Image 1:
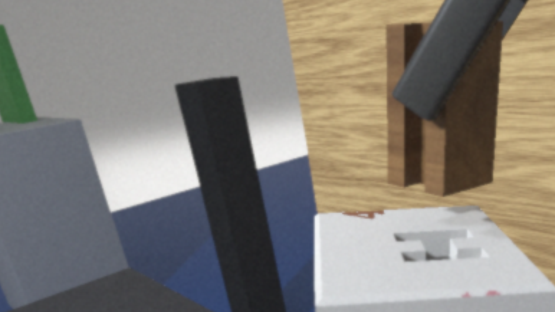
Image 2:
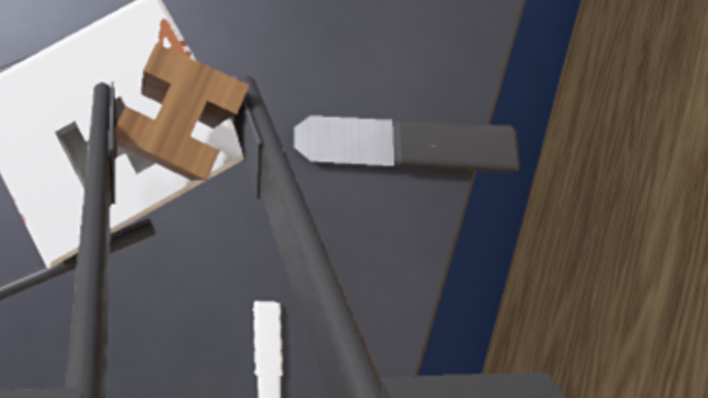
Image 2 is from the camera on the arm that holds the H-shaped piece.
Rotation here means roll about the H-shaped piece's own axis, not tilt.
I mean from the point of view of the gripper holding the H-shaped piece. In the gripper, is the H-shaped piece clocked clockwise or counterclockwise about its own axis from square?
Clockwise

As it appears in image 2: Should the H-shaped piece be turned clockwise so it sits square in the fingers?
No

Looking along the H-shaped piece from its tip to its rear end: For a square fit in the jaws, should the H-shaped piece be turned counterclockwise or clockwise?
Clockwise

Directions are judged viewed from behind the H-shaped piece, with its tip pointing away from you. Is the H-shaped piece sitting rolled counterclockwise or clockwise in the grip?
Clockwise
